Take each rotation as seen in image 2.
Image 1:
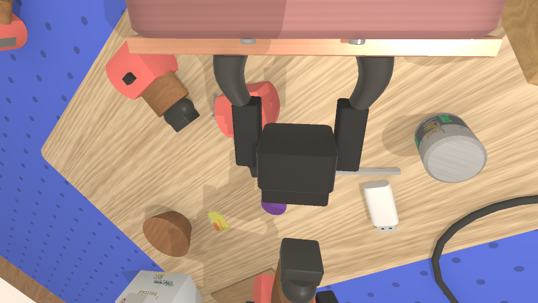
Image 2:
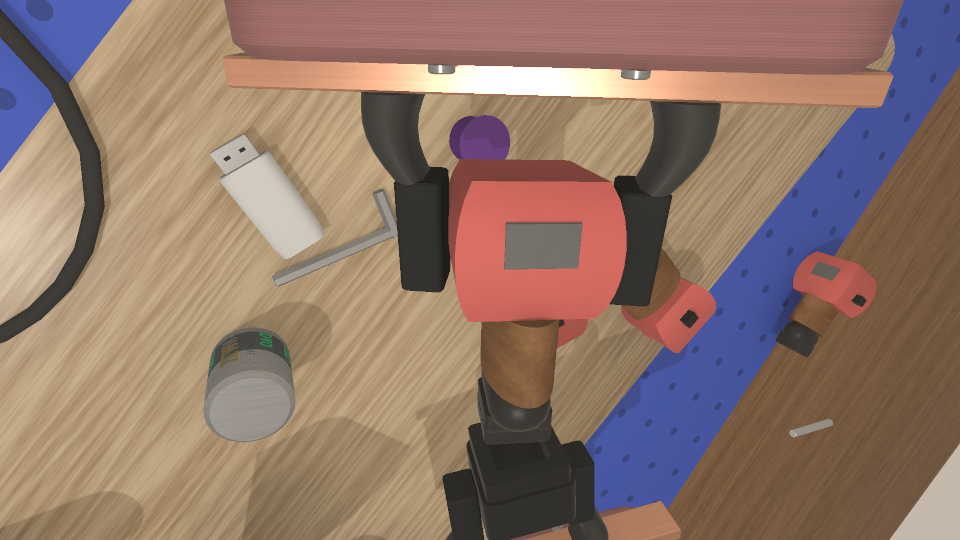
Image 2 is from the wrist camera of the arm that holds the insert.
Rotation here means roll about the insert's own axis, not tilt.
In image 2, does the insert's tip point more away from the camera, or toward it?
away
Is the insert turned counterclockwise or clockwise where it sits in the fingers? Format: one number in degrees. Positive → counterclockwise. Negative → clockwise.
13
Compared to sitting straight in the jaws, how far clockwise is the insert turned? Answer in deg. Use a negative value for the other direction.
-13
